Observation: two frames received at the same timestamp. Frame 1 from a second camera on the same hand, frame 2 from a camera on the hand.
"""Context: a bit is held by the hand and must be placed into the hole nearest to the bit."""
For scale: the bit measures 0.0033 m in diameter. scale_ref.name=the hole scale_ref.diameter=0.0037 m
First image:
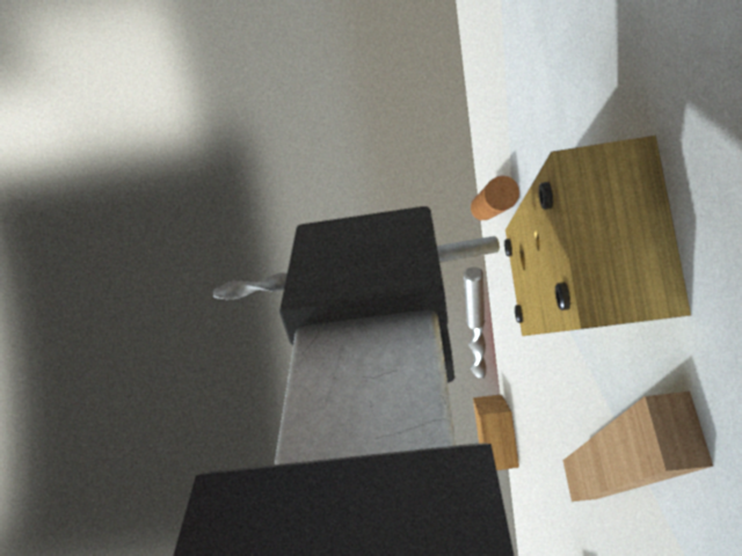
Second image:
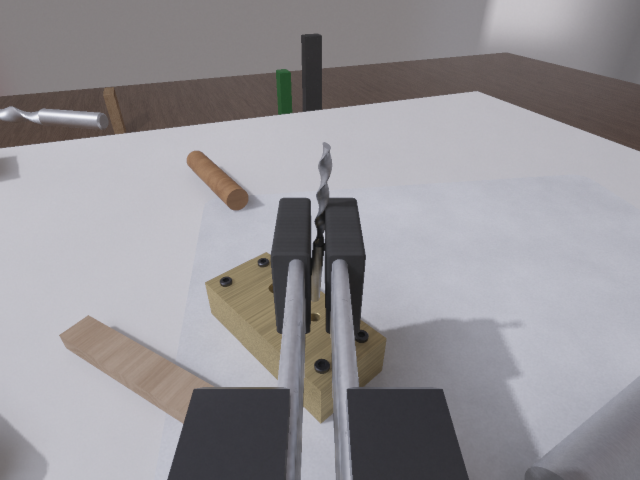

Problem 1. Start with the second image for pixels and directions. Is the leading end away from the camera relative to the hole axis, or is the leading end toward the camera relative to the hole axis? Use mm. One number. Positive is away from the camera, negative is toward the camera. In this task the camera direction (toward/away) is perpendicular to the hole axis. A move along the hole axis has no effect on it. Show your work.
The second image: leading end at (314, 298), hole at (314, 317)
The first image: leading end at (497, 243), hole at (537, 240)
Let g be the gap along the axis, d the offset away from the second image's camera, and s the offset to the right in the second image
s ≈ -0.1 mm
In the second image it looks 5.7 mm out along the axis: 0.7 g + 0.71 d = 5.7
In the first image it looks 7.2 mm out along the axis: 0.98 g + 0.16 d - 0.1 s = 7.2
Solving: g = 7.2 mm, d = 0.9 mm
=> 0.9
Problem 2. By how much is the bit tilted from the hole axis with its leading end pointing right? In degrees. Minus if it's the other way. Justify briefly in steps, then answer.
Leading end at (314, 298)
50 mm back along its center line: (325, 159)
If it were straight, that would be at (313, 144)
The difference has a component of 11.9 px right
At about 4.27 px/mm, that's 11.9 / 4.27 = 2.8 mm
Its tail end leans asin(2.8 / 50) = 3° that way, so its leading end points left
=> -3
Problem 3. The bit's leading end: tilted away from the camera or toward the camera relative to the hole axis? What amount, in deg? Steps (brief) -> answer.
If it were straight, the bit would be seen about 47° from end-on
It's seen about 39° from end-on
Its tail end leans 47 - 39 = 8° toward the camera, so its leading end points away from the camera
=> Away, 8°
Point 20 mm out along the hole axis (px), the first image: (430, 255)
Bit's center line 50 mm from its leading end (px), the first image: (234, 290)
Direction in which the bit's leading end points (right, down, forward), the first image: [0.98, -0.17, 0.06]
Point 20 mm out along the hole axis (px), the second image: (314, 268)
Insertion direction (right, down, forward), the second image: [0.00, 0.81, 0.58]
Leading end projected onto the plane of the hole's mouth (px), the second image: (314, 314)
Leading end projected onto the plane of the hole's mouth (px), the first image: (536, 238)
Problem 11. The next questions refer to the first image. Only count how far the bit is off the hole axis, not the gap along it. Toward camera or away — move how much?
0.9 mm toward the camera.
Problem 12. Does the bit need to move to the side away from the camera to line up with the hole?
No
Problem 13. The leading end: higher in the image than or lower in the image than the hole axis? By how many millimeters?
Higher, 0.5 mm
